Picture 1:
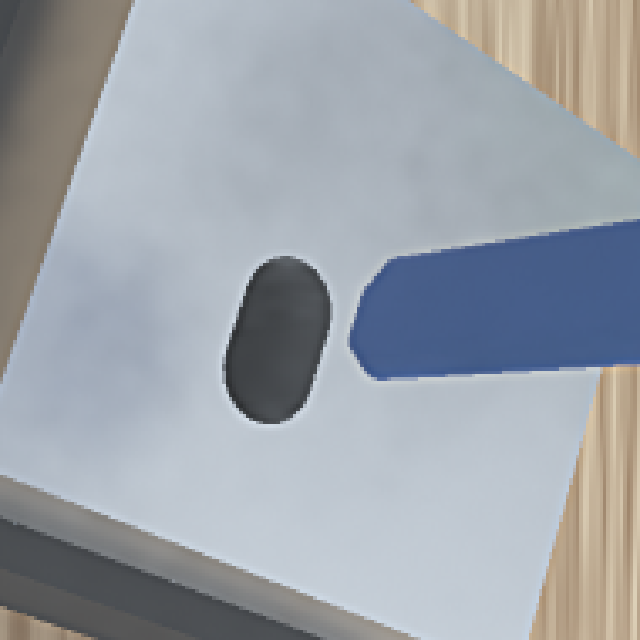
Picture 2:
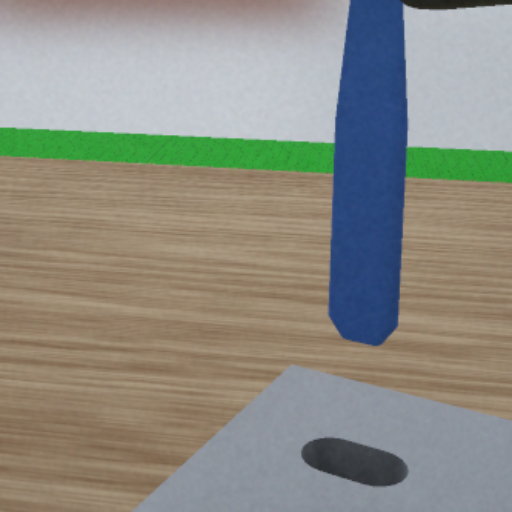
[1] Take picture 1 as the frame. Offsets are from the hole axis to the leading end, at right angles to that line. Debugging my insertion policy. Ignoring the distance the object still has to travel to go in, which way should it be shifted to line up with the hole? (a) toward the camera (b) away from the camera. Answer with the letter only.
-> b
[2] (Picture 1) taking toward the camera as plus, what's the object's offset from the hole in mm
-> +3.9 mm
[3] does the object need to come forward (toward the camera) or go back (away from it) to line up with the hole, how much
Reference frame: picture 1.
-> back, 3.9 mm
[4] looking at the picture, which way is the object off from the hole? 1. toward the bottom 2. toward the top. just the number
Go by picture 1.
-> 2
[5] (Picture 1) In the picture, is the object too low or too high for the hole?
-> It's too high in the picture.
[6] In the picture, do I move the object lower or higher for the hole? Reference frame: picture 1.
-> Move it lower in the picture.
